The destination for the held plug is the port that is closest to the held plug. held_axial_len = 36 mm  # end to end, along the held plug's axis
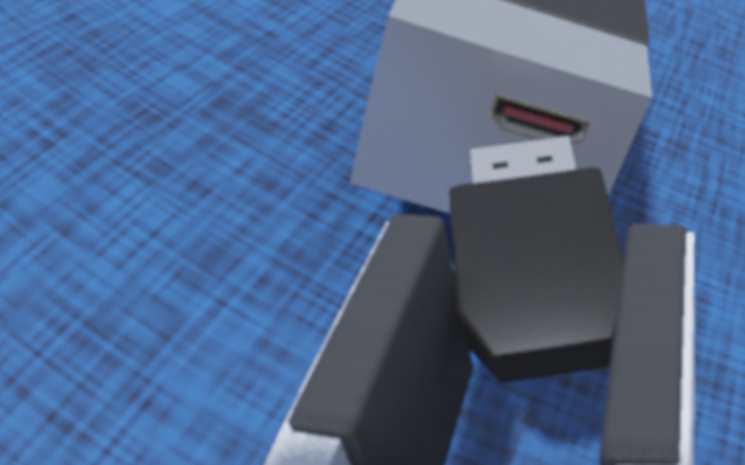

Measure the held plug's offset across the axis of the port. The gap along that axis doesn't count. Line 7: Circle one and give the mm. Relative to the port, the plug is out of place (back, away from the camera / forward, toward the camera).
Forward, toward the camera, 3.9 mm
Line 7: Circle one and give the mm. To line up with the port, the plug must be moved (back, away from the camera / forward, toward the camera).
Back, away from the camera, 3.9 mm
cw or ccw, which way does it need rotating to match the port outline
cw
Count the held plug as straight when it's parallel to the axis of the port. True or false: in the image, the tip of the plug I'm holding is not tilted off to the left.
False
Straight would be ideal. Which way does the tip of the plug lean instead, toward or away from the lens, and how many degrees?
Toward the lens, 5°
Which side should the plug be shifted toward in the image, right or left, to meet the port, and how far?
Right, 2.0 mm
